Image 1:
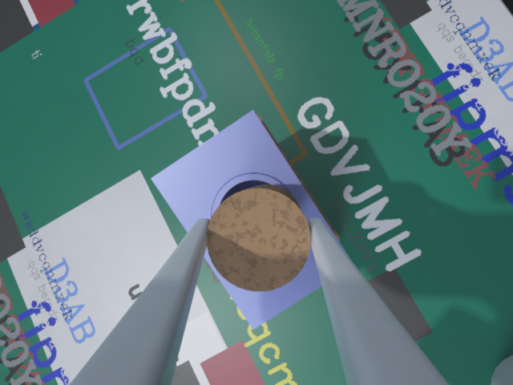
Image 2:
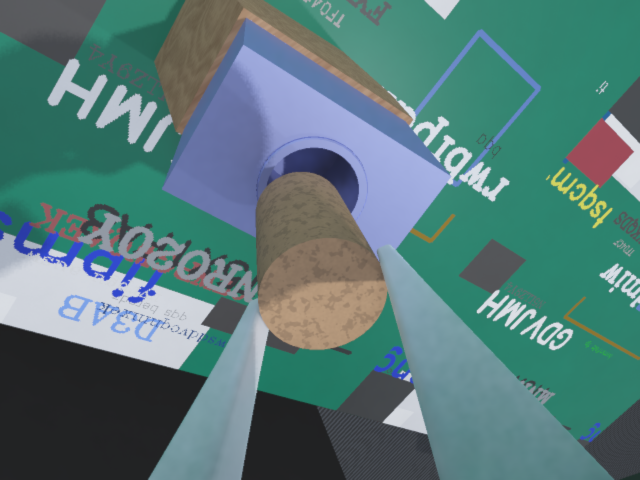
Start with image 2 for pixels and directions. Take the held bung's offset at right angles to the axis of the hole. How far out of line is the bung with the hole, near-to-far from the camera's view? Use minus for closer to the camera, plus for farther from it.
+2 mm

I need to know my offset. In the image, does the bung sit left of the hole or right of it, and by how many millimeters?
Left of it, 5 mm

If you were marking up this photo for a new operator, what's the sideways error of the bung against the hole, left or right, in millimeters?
Left, 5 mm

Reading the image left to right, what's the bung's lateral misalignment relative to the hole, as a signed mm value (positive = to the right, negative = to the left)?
-5 mm

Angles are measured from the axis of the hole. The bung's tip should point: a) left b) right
b

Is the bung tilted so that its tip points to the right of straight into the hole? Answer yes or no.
no
